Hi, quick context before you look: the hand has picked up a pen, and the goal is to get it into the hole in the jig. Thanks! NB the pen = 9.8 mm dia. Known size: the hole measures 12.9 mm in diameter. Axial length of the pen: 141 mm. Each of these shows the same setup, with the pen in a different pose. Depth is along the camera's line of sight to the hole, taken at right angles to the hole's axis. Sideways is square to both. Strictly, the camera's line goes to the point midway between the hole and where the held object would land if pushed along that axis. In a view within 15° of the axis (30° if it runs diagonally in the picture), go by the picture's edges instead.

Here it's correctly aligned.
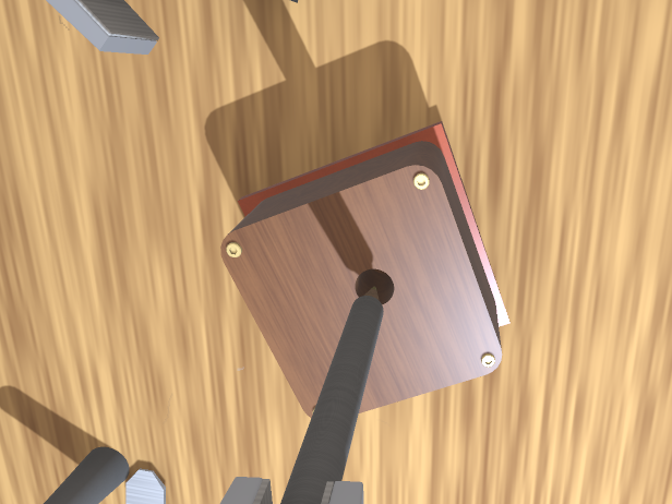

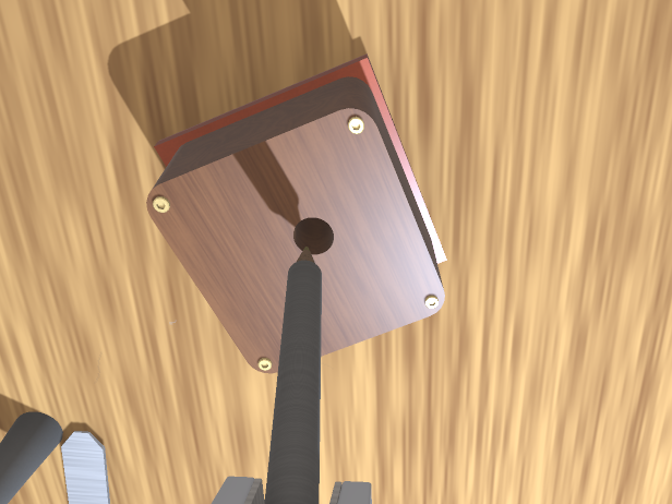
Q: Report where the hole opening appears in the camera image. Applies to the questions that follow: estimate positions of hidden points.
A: (313, 236)
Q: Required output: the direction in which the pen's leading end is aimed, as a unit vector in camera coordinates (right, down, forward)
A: [-0.14, -0.57, 0.81]

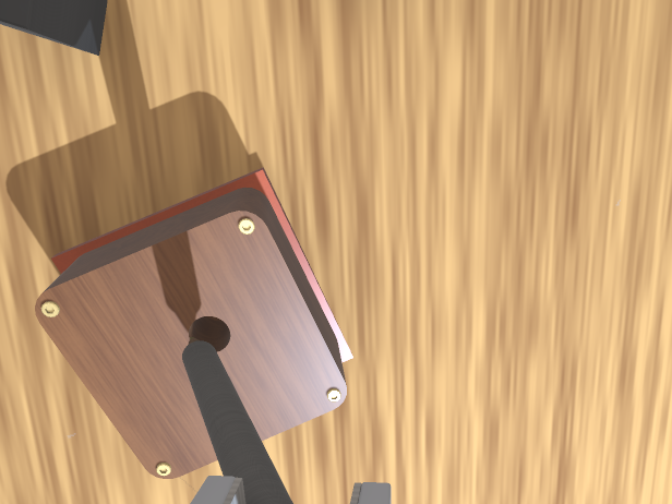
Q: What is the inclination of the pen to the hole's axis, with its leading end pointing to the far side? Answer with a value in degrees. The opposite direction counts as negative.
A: 8
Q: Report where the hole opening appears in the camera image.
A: (209, 334)
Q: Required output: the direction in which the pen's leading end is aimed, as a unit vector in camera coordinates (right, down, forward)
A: [-0.44, -0.32, 0.84]

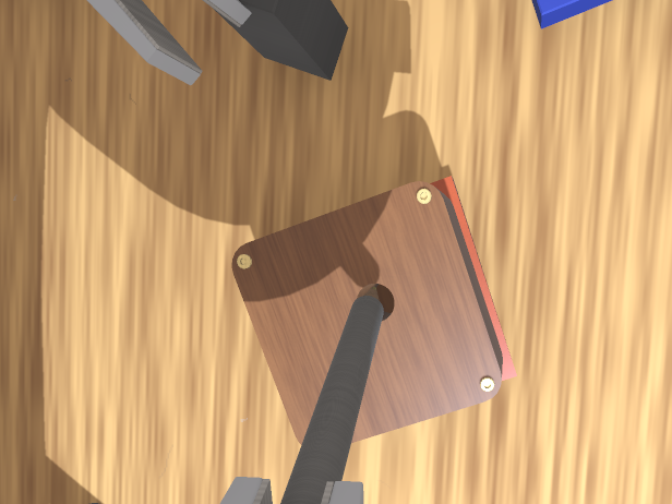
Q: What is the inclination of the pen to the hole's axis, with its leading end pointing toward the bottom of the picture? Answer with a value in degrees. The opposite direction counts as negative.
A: -18
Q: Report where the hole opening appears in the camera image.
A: (375, 302)
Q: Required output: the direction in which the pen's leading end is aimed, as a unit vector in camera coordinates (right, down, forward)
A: [0.02, -0.47, 0.88]

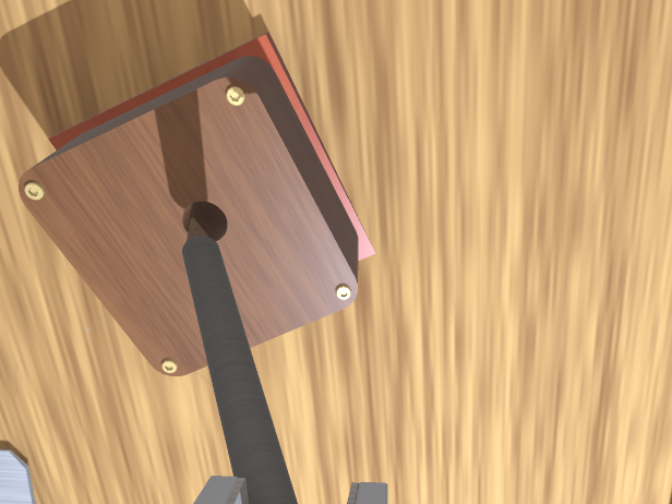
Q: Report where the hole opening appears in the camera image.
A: (205, 222)
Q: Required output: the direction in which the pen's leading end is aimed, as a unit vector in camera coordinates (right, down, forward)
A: [-0.38, -0.62, 0.68]

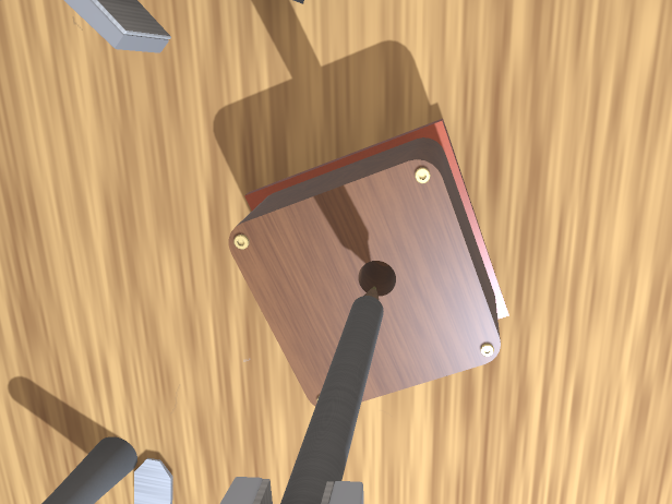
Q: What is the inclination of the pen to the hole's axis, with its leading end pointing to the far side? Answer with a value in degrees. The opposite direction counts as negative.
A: 0
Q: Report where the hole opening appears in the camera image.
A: (377, 278)
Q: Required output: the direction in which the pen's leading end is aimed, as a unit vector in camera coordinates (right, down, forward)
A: [0.02, -0.47, 0.88]

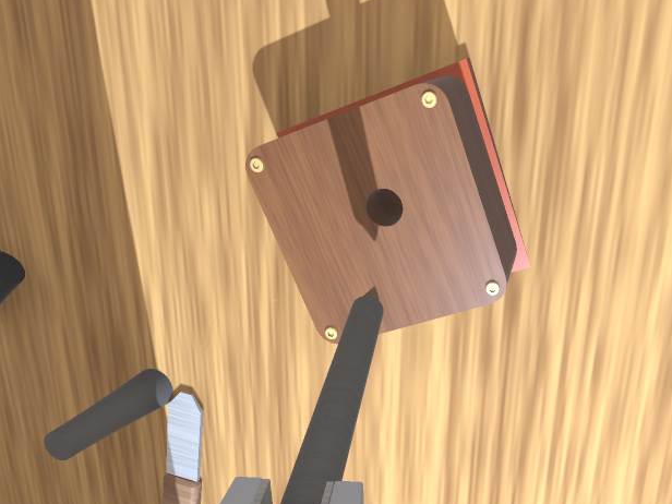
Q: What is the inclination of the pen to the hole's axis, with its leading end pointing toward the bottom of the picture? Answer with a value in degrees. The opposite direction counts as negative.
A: -2
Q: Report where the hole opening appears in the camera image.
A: (384, 207)
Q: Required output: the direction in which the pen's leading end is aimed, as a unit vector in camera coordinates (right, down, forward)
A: [0.02, -0.47, 0.88]

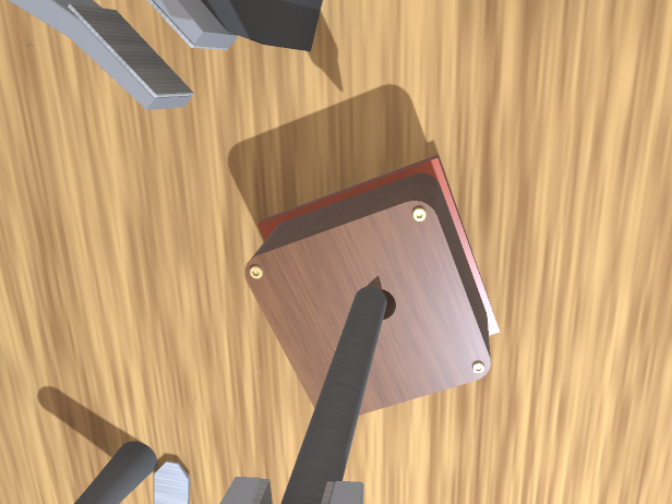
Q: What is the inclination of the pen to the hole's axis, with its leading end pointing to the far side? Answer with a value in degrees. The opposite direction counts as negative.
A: -1
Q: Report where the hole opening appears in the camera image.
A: (378, 304)
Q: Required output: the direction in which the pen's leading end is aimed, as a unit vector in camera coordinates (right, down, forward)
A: [0.03, -0.50, 0.87]
